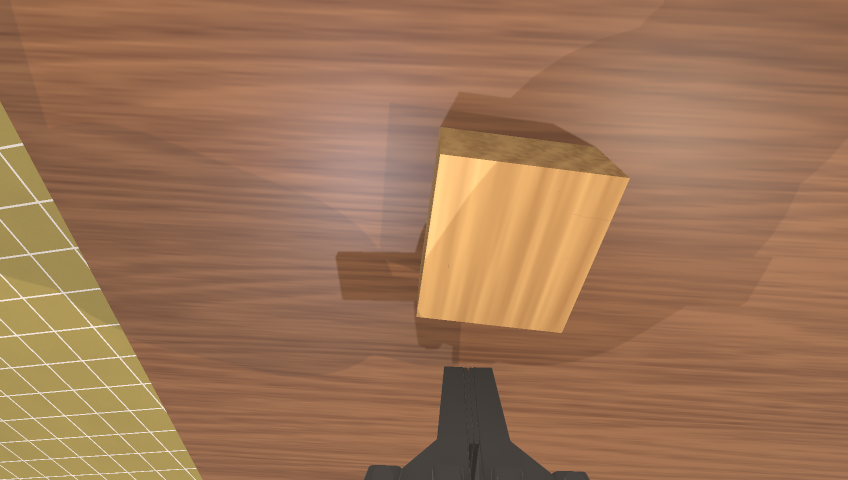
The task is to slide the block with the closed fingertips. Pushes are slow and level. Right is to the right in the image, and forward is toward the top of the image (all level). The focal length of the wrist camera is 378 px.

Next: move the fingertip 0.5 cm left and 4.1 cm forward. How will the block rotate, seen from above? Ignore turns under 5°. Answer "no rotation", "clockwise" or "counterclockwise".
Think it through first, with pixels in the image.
The push goes from [466, 389] to [457, 286].
In the image, it goes mostly up.
The center of mass is at [503, 234]. Projected to the push's height, it's at [506, 245].
The push's line passes left of the center of mass.
Pushing up, left of the center of mass, turns it clockwise.
Answer: clockwise

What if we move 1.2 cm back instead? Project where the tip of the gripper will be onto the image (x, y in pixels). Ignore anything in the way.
[464, 412]
